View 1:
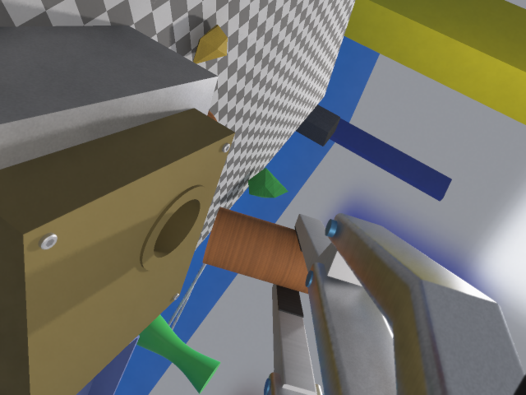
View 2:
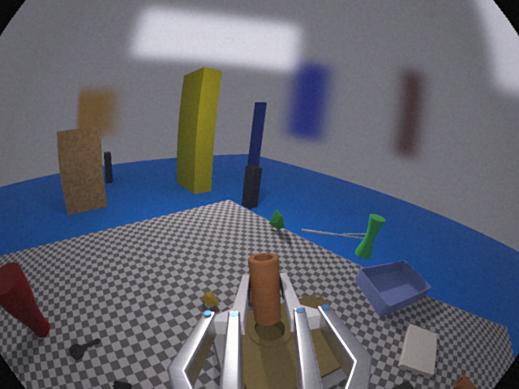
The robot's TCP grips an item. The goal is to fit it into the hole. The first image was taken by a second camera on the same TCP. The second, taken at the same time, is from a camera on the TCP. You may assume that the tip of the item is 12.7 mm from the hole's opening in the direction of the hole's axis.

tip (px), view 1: (211, 234)
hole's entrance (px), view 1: (178, 228)
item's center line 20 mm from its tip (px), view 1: (256, 248)
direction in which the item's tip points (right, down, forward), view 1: [-0.95, -0.29, -0.05]
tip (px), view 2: (267, 317)
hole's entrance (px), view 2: (270, 328)
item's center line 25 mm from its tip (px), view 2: (266, 295)
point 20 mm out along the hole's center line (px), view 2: (273, 317)
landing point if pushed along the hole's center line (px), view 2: (265, 323)
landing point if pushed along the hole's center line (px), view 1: (188, 218)
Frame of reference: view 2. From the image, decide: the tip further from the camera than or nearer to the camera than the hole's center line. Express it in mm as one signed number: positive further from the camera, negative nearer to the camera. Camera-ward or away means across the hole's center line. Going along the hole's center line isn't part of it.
+3.5
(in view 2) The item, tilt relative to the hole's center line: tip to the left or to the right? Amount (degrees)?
right, 15 deg
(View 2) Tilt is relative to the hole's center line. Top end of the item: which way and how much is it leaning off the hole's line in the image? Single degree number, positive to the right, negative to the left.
-15°
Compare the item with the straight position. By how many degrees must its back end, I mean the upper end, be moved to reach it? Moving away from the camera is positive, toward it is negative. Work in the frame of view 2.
-15°
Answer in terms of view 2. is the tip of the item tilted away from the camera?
no
